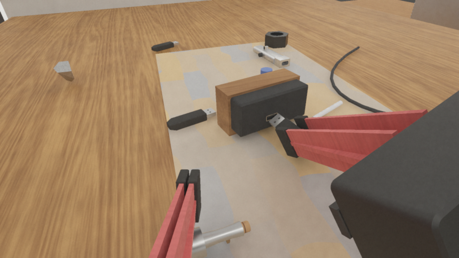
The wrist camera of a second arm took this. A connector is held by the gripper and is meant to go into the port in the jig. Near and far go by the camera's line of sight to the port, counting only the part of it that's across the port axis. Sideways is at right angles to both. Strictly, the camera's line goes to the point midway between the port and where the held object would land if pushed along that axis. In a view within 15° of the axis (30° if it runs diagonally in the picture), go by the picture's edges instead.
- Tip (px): (274, 118)
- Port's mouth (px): (271, 116)
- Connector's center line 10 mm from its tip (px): (280, 123)
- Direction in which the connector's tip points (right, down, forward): [-0.47, -0.50, 0.73]
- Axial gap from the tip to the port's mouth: 6 mm
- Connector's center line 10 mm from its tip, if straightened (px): (280, 123)
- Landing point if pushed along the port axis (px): (270, 116)

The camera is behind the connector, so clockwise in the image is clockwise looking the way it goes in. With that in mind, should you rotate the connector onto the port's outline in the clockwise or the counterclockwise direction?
Rotate it in the clockwise direction.

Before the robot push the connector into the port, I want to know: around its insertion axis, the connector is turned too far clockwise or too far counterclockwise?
Too far counterclockwise

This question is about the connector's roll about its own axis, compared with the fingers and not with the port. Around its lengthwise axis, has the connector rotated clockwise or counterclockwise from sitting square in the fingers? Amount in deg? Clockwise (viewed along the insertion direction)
Hard to tell from this view: somewhere between 5 deg clockwise and 23 deg counterclockwise. A closer look or another angle would help.
